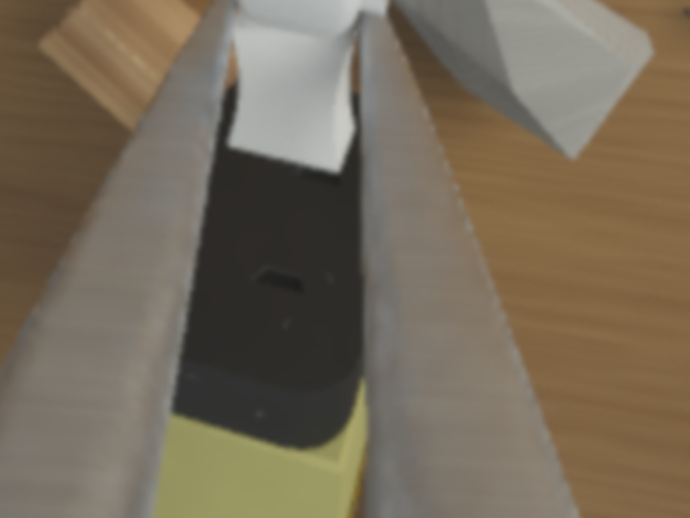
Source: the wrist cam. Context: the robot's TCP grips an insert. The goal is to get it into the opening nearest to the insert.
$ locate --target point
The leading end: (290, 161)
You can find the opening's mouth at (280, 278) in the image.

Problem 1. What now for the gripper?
It's lined up and straight, so guide it straight in.
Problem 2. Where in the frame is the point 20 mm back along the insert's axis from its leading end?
(295, 72)
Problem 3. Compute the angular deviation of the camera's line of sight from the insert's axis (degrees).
46 deg
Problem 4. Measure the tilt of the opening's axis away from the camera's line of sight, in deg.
40 deg
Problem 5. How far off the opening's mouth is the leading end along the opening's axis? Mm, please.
29.7 mm
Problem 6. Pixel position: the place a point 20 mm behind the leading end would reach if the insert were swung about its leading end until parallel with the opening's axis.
(296, 72)
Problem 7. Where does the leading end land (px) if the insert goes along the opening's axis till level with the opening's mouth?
(282, 279)
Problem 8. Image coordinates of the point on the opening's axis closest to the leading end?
(288, 160)
